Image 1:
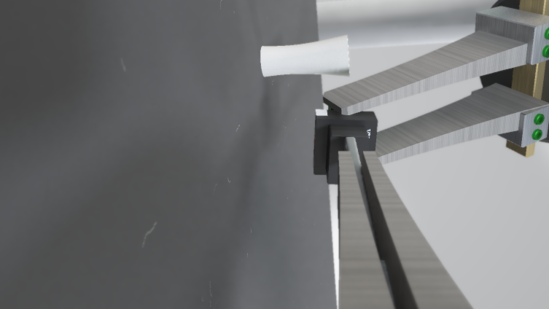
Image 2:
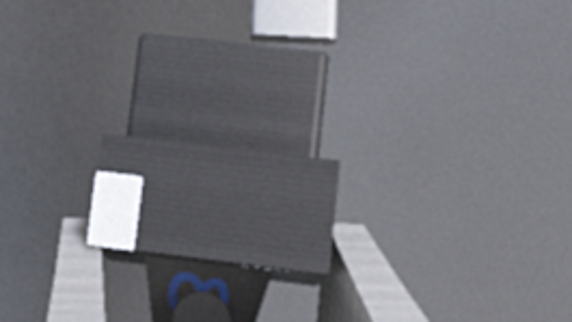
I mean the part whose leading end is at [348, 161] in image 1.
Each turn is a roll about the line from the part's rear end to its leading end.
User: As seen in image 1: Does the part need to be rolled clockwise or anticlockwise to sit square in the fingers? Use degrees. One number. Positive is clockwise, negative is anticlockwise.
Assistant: -7
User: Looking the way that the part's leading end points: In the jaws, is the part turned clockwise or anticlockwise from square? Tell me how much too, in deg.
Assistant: anticlockwise, 7°
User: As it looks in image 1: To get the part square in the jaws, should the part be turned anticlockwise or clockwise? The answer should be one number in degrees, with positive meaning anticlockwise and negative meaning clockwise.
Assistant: 7
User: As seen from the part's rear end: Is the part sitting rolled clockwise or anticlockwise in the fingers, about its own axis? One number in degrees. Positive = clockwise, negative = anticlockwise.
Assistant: -7
